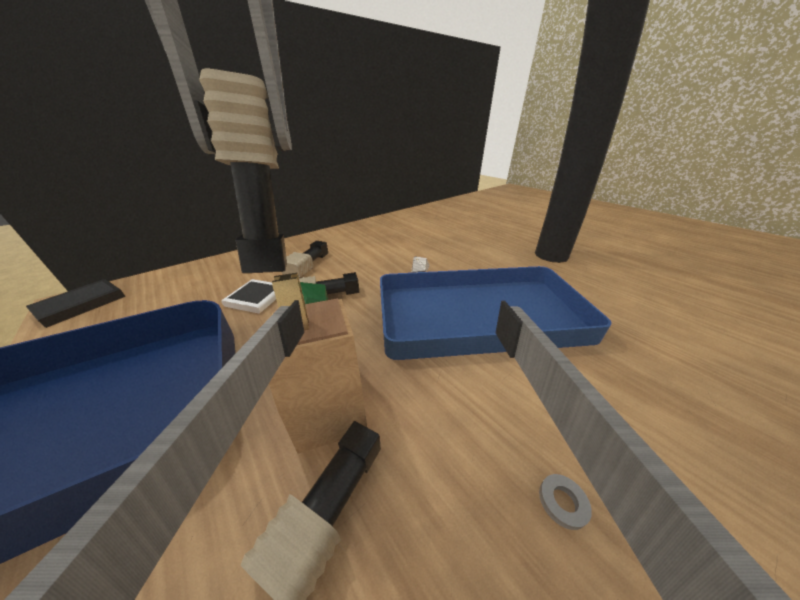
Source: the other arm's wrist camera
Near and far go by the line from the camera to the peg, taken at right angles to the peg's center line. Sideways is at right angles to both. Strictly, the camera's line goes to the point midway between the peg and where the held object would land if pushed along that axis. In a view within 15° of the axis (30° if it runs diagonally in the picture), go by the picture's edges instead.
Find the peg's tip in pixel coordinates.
(285, 277)
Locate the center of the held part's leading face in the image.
(266, 267)
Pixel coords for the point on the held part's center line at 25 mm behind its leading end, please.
(259, 222)
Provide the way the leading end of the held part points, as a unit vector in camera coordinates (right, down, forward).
[-0.04, 0.93, 0.36]
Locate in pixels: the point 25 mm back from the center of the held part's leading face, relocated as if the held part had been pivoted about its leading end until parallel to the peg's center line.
(253, 223)
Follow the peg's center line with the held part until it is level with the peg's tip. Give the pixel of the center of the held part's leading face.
(269, 278)
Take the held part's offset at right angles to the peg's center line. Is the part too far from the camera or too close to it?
Too far from the camera, by 4.5 mm.
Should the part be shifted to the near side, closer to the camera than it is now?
Yes
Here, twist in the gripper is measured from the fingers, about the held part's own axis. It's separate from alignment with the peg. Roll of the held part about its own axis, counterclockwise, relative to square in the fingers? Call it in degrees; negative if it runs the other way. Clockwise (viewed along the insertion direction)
7
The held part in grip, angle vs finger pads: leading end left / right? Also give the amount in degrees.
6° left
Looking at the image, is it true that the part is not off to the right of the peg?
Yes
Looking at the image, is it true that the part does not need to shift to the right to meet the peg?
No
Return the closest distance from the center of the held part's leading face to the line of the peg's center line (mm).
9.7
